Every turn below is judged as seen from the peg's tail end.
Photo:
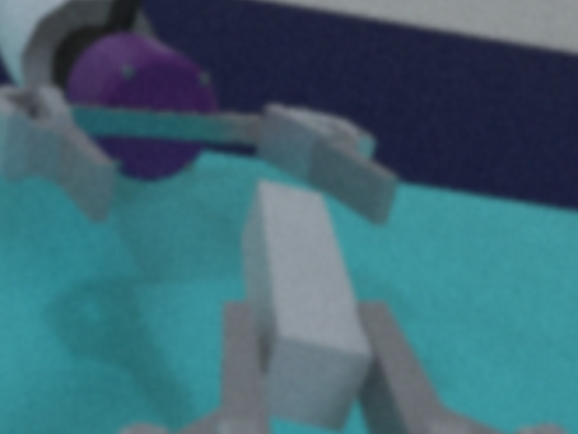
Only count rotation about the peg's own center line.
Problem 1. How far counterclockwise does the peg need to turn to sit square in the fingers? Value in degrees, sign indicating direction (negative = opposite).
+13
